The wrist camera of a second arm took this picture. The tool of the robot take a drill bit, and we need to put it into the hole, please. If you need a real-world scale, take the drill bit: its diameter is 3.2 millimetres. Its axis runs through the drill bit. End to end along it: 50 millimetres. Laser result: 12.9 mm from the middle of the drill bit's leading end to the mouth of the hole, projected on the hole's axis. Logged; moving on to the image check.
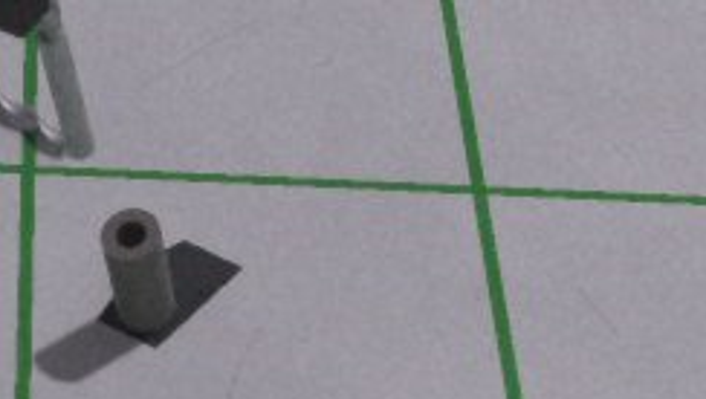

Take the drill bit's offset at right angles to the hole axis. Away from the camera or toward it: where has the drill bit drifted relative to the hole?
Away from it
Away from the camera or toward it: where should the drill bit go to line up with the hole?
Toward it
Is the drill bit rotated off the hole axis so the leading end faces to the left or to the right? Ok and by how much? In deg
right, 1 degree
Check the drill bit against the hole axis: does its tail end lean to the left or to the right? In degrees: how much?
left, 1 degree
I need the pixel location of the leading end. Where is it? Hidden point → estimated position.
(81,149)
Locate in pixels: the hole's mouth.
(130,234)
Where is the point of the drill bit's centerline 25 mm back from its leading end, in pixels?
(46,17)
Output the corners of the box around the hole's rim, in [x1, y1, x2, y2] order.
[114, 220, 146, 247]
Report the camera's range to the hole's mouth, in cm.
29.0 cm
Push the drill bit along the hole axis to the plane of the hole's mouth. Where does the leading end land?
(95,211)
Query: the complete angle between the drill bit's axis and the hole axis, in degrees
1 degree
